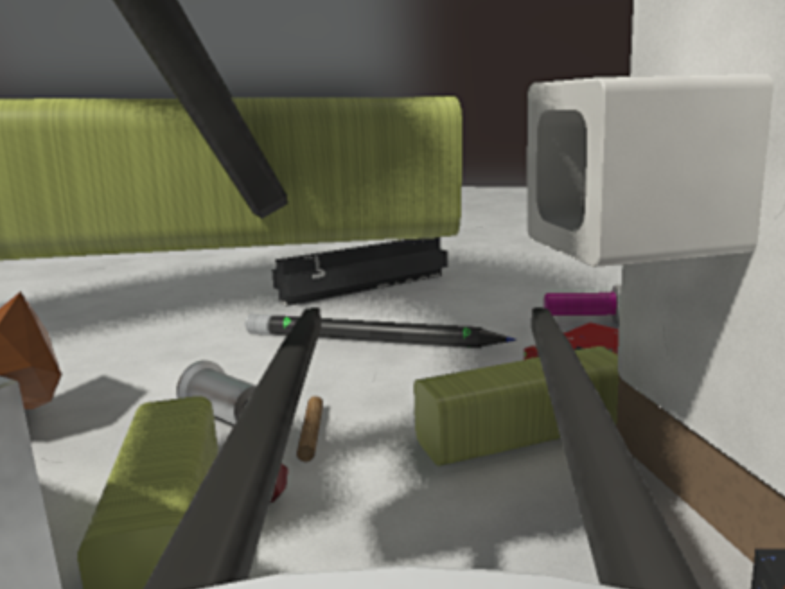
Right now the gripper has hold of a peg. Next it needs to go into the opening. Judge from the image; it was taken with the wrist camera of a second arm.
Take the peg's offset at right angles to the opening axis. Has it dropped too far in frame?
No
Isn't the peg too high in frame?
Yes
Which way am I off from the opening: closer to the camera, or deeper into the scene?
Closer to the camera.
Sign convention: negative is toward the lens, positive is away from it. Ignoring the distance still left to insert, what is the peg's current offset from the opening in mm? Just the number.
-24.9
